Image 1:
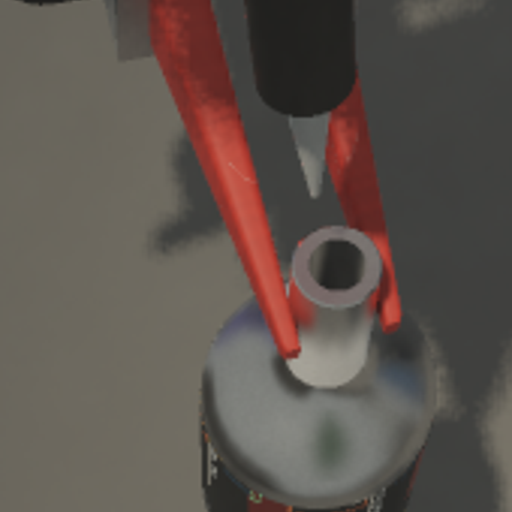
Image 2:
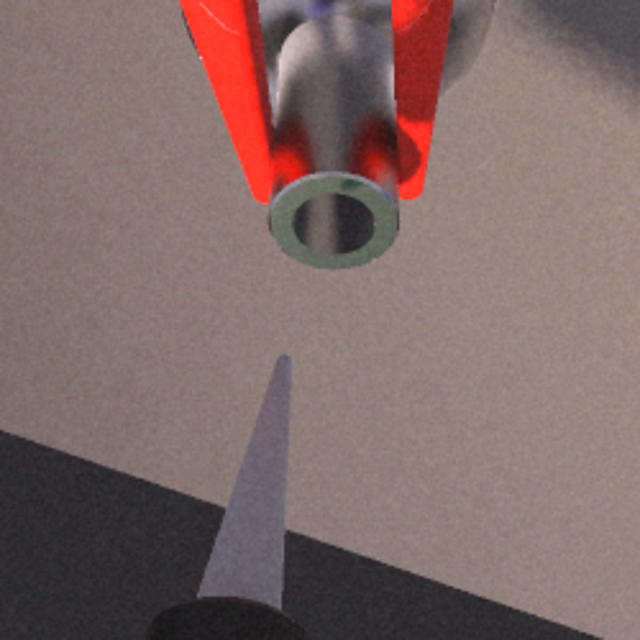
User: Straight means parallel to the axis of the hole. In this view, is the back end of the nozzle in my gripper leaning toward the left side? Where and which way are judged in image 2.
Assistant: Yes
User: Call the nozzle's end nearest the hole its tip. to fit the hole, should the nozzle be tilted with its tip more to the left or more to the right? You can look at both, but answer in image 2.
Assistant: left
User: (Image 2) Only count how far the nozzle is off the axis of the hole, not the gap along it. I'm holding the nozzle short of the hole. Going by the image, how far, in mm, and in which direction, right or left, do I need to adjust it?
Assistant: 4.8 mm, right
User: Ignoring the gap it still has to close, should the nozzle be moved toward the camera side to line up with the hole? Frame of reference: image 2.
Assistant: No
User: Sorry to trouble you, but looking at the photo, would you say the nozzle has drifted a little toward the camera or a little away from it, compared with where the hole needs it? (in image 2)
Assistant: toward
